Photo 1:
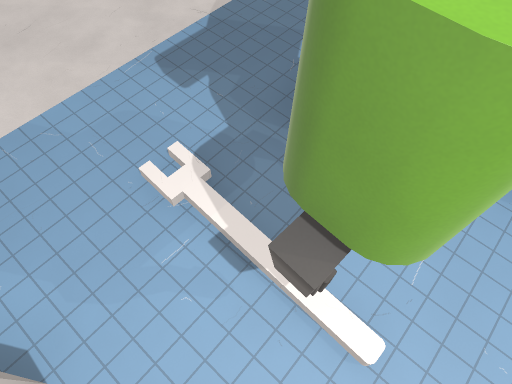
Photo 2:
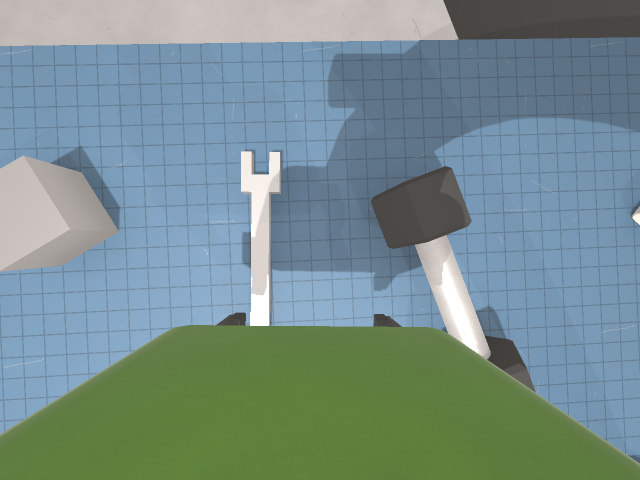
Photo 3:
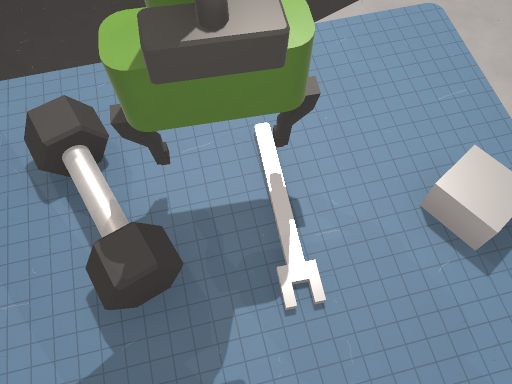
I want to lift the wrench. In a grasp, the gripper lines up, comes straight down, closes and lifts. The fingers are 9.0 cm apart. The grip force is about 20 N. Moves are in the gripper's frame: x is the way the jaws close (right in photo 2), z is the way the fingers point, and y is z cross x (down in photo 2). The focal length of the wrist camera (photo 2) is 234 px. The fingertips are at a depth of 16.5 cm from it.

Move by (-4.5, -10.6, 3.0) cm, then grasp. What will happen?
The fingers miss it, and close on air.
